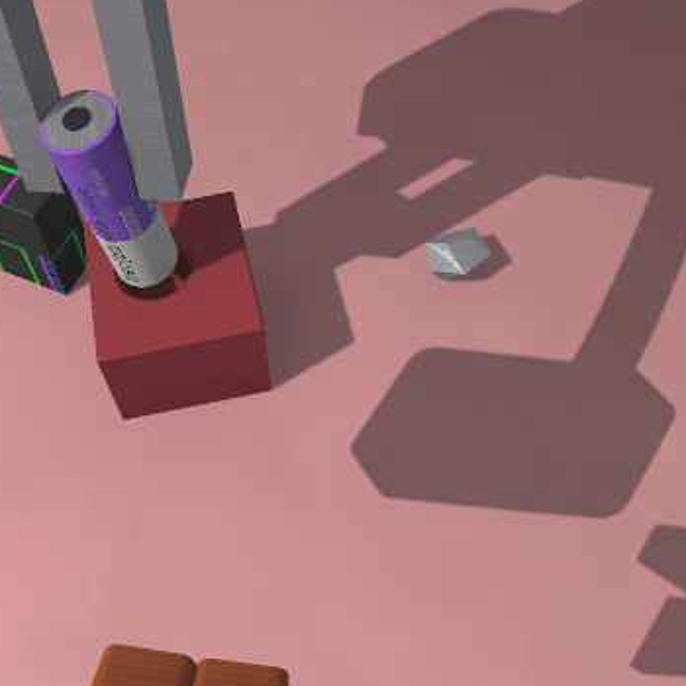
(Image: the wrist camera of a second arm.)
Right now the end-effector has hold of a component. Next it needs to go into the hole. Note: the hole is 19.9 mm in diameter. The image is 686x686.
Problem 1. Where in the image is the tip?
(146, 258)
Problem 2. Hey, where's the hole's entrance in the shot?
(153, 267)
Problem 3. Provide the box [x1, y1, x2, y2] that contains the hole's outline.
[120, 240, 187, 295]
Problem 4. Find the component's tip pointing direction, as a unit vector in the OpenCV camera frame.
[0.09, 0.36, 0.93]
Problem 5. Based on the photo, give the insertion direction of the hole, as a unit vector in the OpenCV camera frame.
[0.02, 0.48, 0.88]
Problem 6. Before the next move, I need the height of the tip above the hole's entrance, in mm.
3.5
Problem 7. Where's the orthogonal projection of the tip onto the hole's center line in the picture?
(151, 259)
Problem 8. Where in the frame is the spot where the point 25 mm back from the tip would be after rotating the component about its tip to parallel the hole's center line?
(131, 202)
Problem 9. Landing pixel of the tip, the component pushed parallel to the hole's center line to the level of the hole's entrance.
(148, 266)
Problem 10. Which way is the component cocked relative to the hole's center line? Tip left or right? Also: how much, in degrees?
6° right
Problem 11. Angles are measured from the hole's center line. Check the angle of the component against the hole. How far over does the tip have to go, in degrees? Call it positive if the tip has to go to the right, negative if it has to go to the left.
-6°
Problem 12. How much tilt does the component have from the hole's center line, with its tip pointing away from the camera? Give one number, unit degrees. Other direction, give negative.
6
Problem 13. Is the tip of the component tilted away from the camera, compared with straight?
Yes
